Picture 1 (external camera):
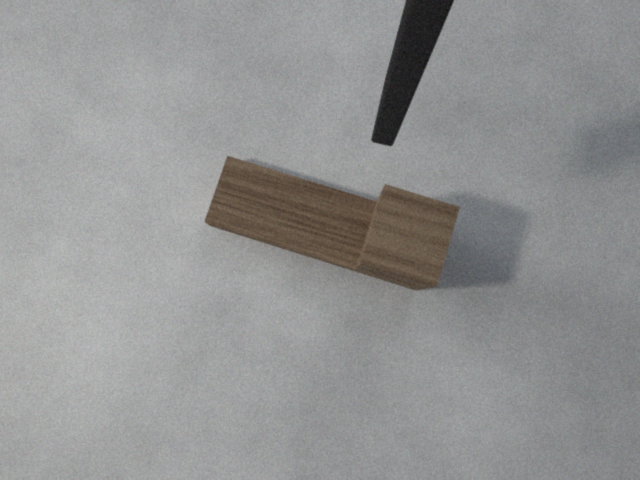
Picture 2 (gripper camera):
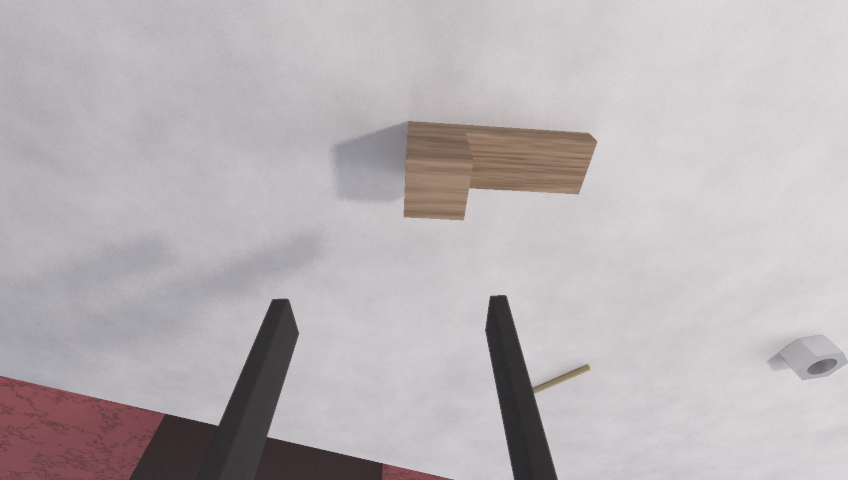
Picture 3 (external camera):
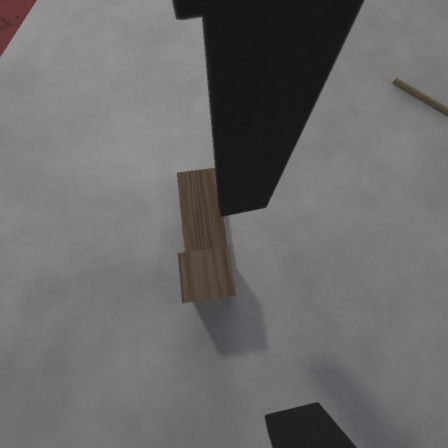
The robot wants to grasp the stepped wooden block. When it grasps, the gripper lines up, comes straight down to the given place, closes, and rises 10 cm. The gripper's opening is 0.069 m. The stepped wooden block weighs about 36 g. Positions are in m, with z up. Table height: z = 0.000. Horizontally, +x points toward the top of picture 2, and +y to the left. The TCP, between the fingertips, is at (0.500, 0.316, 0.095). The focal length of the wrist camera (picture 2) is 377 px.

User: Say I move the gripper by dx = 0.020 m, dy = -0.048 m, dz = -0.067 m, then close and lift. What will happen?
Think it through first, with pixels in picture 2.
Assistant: Open fingertips: (423, 179) and (568, 178)
Their height above the table: 0.028 m
Way in: a finger hits the stepped wooden block at (422, 176).
Answer: A finger hits the stepped wooden block on the way in.
